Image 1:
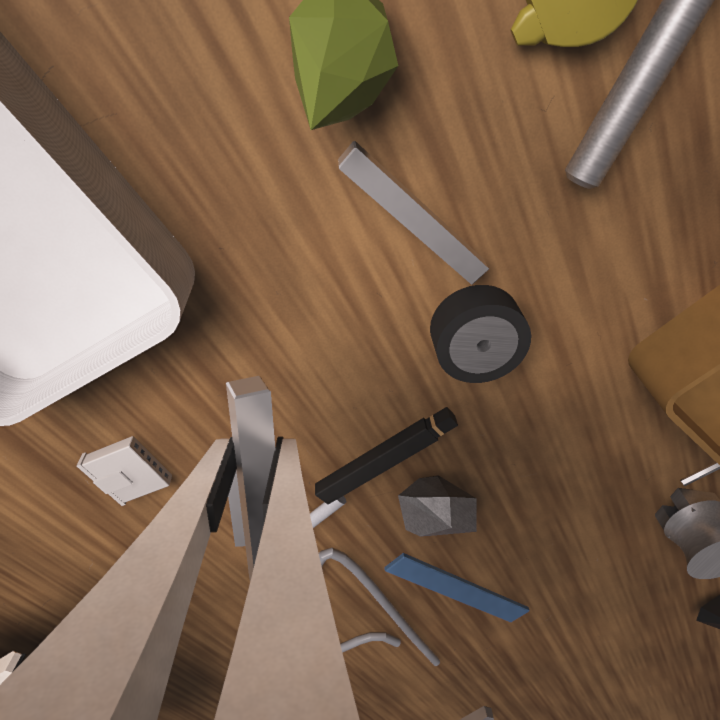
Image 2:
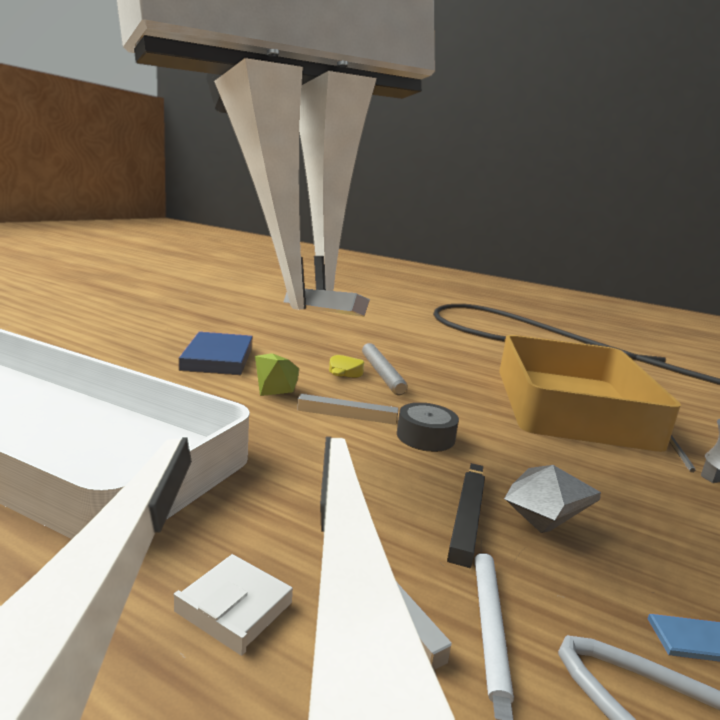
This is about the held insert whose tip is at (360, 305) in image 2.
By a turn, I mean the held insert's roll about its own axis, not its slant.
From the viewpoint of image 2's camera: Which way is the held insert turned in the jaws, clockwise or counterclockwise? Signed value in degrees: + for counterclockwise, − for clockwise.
-25
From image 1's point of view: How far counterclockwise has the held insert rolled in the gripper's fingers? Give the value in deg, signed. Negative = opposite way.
25
